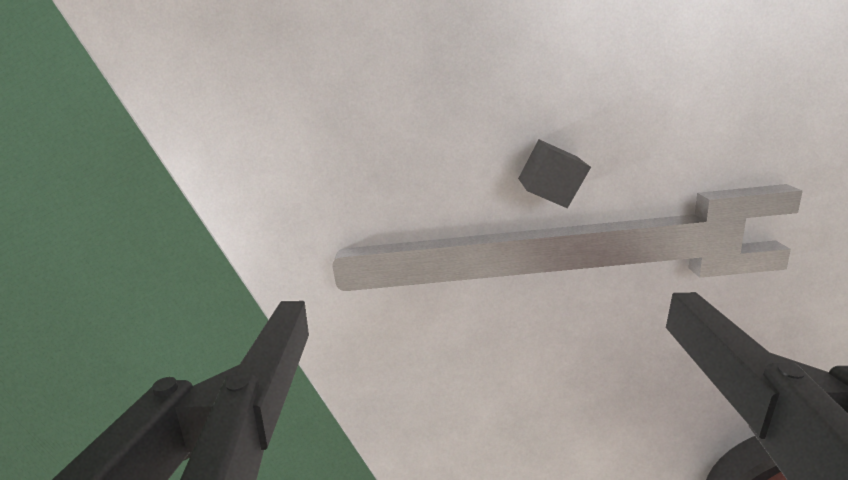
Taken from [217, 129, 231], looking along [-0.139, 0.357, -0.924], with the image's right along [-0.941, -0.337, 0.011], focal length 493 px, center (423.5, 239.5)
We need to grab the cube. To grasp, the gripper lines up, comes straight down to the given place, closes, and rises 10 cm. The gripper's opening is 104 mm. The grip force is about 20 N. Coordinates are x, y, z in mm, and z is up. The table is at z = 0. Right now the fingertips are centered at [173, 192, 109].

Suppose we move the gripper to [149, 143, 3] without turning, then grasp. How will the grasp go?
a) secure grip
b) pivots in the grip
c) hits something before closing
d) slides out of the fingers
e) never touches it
e

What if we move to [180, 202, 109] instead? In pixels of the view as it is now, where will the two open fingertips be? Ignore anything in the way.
[276, 339] and [631, 332]

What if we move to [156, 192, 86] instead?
[369, 296] and [680, 290]
